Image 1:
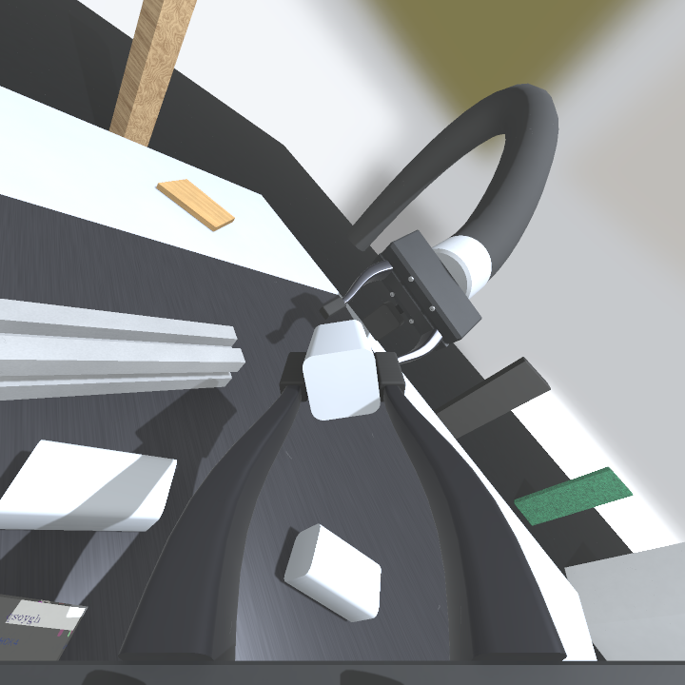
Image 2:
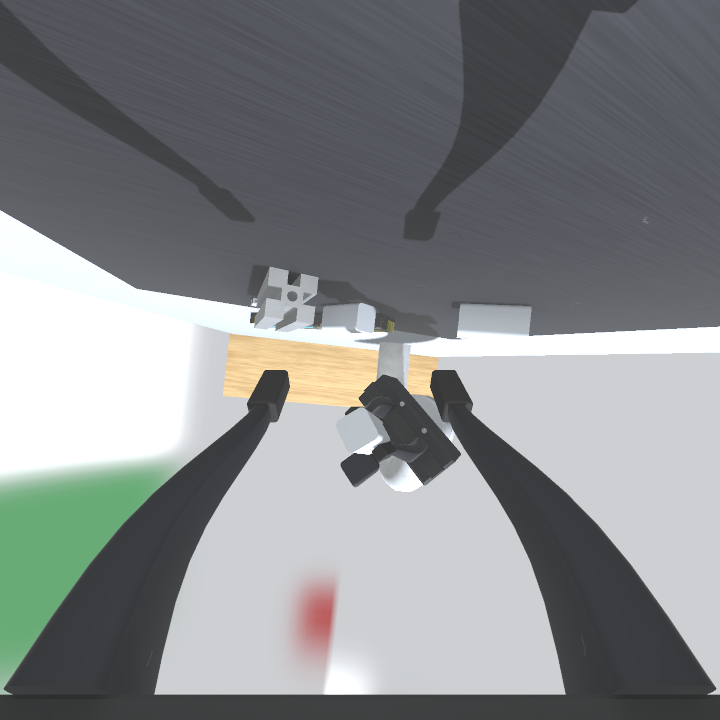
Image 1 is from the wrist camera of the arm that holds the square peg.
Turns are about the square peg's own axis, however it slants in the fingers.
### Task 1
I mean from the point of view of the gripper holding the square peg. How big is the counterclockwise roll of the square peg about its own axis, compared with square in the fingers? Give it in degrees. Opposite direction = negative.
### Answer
9

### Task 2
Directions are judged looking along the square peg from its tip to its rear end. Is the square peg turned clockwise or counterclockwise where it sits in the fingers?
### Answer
clockwise

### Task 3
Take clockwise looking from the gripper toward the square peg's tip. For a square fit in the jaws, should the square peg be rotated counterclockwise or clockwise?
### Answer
clockwise
